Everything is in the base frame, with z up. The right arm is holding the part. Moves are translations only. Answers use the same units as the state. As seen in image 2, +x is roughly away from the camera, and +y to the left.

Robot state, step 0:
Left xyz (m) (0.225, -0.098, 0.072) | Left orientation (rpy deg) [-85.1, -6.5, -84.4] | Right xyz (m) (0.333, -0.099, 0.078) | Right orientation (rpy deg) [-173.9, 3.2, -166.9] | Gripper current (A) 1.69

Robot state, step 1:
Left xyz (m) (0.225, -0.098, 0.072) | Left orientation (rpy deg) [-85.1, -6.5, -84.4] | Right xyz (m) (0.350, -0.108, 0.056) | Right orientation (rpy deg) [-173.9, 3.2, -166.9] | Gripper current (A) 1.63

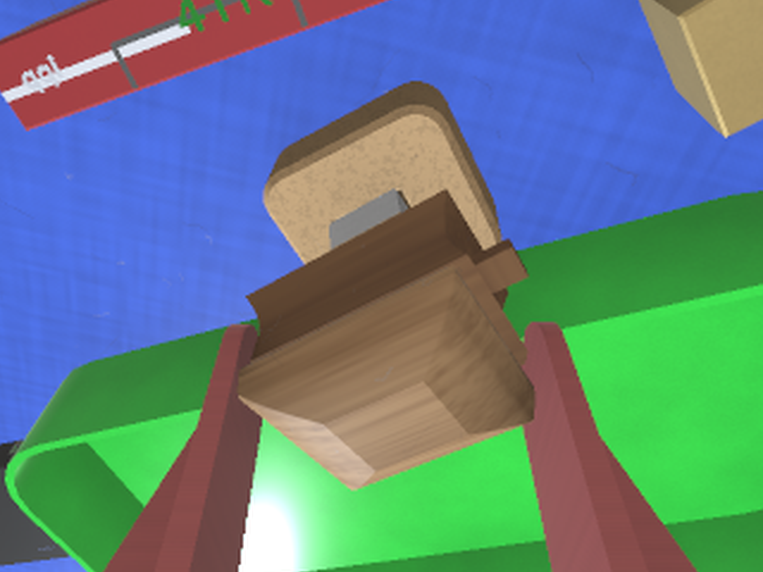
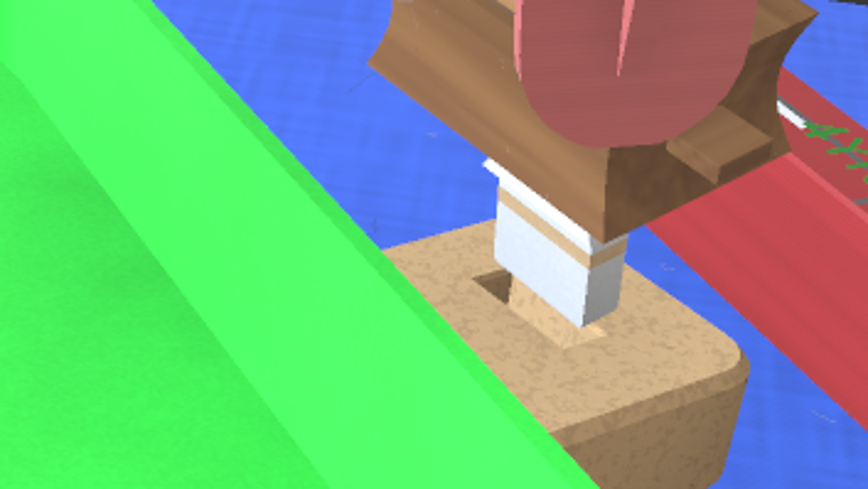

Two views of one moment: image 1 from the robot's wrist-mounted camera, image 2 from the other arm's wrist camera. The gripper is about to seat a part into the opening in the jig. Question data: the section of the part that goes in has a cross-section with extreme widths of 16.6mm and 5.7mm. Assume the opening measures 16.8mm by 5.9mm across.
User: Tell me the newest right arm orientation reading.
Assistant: [-173.9, 3.2, -166.9]
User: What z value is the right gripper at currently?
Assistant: 0.056
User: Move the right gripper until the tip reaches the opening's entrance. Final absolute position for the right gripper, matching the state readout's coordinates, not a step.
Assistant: (0.349, -0.106, 0.054)
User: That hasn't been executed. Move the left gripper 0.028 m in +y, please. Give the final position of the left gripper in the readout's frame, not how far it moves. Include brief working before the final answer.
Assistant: Now at (0.225, -0.098, 0.072)
Move by (0.000, 0.028, 0.000)
x: 0.225 + 0.000 = 0.225
y: -0.098 + 0.028 = -0.070
z: 0.072 + 0.000 = 0.072
Final answer: (0.225, -0.070, 0.072)
